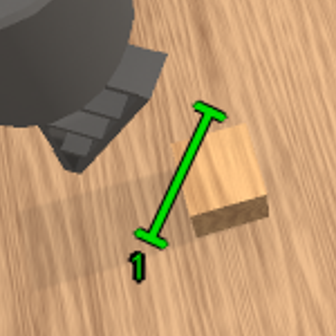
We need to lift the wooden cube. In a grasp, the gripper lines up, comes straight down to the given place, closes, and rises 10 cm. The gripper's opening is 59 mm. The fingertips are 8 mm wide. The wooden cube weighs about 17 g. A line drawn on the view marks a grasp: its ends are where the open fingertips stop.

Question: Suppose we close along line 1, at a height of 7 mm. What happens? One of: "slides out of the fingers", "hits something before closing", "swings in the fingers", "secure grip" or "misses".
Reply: slides out of the fingers
